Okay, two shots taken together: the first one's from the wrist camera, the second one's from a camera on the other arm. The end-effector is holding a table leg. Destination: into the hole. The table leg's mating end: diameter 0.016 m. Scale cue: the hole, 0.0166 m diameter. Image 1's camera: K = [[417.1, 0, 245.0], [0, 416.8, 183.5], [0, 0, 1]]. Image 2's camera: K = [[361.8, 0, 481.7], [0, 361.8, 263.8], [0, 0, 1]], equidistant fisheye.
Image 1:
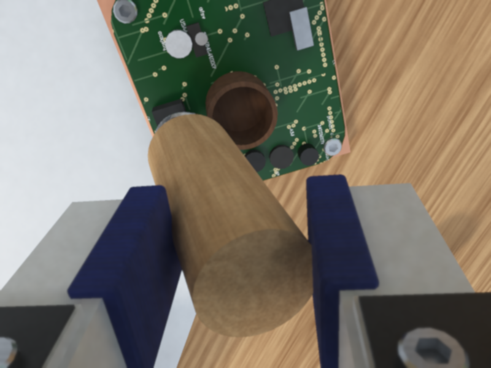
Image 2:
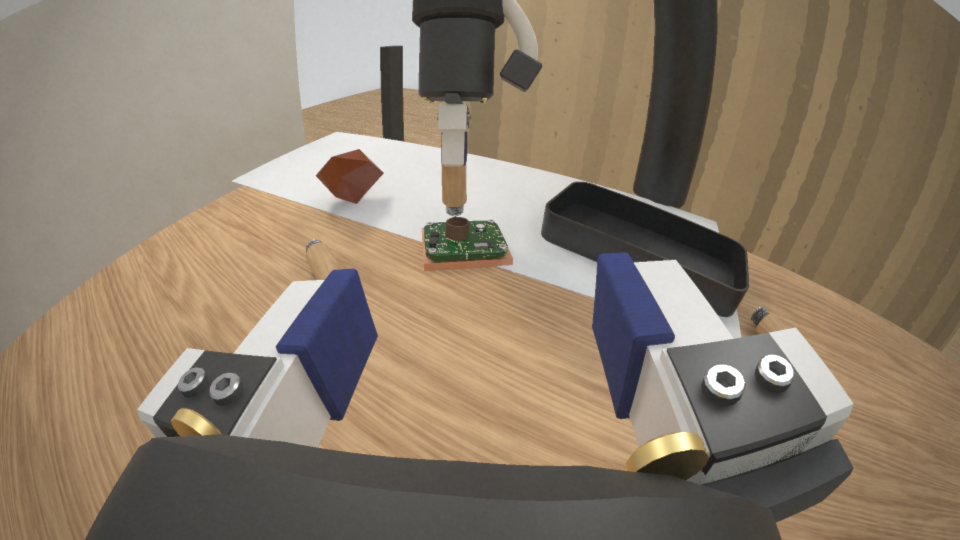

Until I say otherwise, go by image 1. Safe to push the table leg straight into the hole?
No. Swing the table leg's rear end 11 degrees left, pivoting on its tip. Shift the table leg 17.1 mm right and 3.2 mm closer to the camera. Then push it straight in.
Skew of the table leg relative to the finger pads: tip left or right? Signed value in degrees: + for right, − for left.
-21
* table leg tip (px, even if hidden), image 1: (182, 139)
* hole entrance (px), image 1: (242, 116)
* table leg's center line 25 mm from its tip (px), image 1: (202, 177)
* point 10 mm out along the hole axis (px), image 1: (247, 129)
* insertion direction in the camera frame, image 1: [-0.12, -0.45, 0.88]
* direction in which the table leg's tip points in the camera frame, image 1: [-0.31, -0.43, 0.85]
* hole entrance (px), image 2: (457, 221)
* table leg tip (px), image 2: (454, 211)
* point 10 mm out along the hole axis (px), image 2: (457, 210)
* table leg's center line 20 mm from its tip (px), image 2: (454, 191)
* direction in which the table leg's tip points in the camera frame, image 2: [-0.03, 0.73, 0.68]
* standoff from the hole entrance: 1.5 mm
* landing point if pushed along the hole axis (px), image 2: (454, 213)
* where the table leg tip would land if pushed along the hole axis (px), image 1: (182, 137)
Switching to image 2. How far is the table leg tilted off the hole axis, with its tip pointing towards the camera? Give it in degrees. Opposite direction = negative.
-11
